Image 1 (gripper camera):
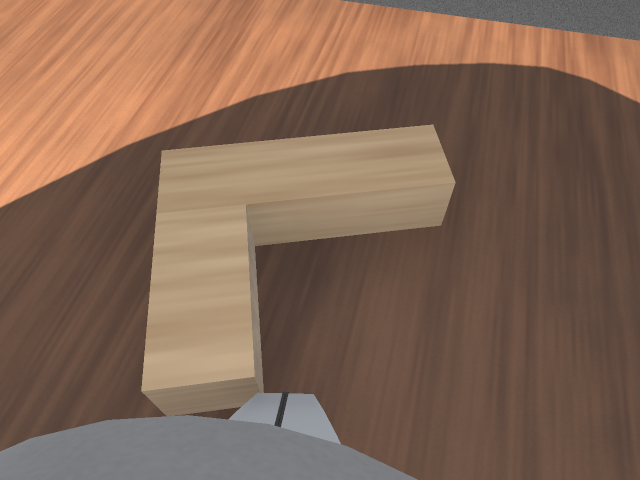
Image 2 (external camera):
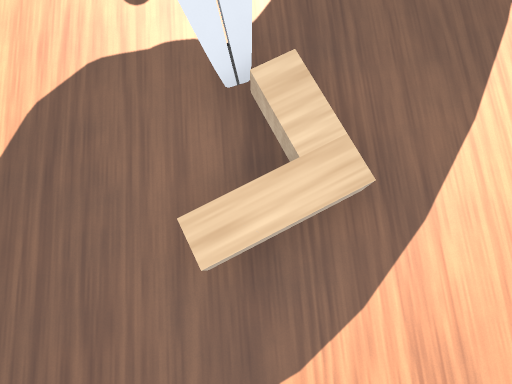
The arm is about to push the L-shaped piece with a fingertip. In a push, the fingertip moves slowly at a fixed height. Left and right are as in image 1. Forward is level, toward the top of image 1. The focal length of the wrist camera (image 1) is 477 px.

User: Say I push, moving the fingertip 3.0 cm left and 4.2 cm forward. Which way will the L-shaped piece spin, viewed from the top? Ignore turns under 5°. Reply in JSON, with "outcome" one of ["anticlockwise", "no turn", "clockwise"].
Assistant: {"outcome": "clockwise"}
